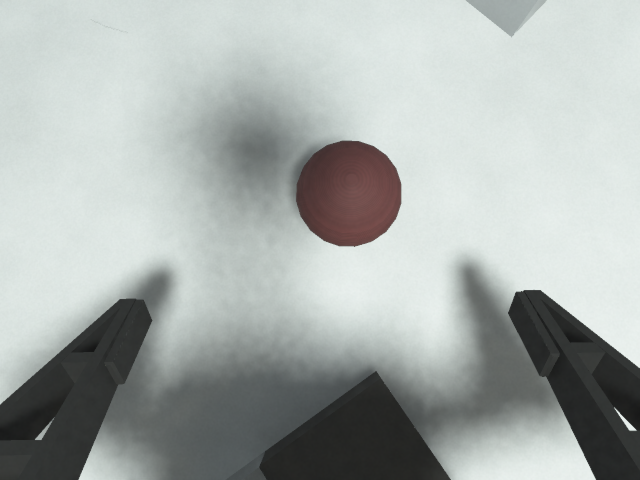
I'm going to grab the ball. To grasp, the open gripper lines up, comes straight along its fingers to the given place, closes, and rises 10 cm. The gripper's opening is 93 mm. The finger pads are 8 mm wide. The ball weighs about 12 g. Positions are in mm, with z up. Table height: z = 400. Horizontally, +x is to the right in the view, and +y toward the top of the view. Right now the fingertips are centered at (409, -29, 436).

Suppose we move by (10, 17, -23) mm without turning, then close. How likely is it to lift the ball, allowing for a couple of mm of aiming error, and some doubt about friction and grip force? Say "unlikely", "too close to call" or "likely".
unlikely
